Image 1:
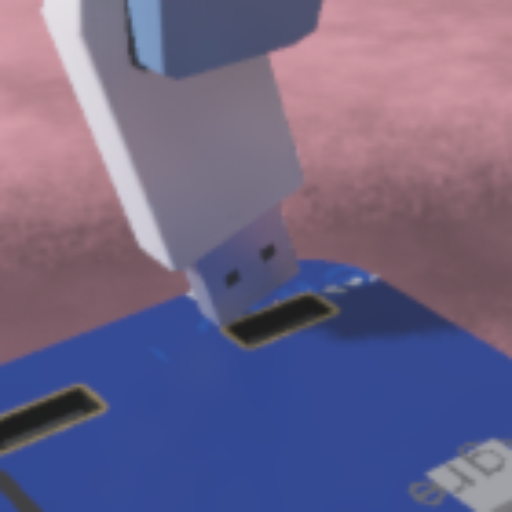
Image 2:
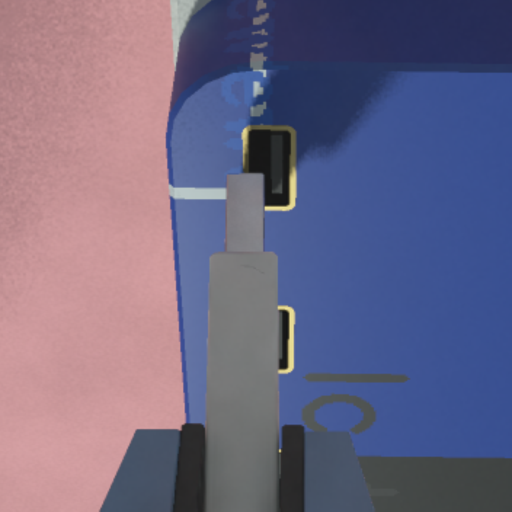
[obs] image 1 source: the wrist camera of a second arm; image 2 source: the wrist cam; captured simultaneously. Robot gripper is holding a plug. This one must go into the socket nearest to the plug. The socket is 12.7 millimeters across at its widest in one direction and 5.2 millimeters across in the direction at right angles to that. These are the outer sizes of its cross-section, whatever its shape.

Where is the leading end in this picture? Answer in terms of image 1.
(251, 292)
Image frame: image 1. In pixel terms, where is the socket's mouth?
(280, 319)
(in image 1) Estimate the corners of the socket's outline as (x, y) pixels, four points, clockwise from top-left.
(223, 328), (309, 293), (335, 311), (249, 347)
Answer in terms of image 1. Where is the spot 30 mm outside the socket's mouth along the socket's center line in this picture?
(274, 79)
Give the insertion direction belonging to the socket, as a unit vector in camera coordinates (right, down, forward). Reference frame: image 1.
[0.03, 0.84, 0.53]
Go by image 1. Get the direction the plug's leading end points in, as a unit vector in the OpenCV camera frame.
[0.25, 0.69, 0.67]
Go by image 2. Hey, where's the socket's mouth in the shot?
(269, 168)
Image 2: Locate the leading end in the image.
(246, 197)
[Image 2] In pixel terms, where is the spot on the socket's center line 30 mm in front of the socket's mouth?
(261, 358)
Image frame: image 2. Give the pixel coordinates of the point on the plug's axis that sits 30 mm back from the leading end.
(244, 436)
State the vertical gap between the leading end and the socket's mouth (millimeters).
3 mm
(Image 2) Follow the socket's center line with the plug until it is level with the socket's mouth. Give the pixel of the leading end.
(247, 180)
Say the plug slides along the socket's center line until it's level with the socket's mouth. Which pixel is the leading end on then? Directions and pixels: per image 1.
(252, 315)
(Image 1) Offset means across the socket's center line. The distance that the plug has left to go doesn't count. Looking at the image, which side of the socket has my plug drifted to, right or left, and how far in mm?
Left, 3 mm
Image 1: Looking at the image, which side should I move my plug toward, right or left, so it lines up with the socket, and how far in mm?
Right, 3 mm
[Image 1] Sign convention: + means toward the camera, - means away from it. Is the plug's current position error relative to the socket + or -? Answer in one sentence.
The error is -.
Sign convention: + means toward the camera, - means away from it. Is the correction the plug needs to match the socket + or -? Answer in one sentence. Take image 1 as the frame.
The correction is +.
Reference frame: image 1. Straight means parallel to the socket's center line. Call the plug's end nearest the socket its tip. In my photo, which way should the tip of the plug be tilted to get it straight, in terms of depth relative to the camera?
Toward the camera
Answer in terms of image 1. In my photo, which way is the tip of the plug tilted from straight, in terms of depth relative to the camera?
Away from the camera
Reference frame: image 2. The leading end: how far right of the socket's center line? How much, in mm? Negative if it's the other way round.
-3
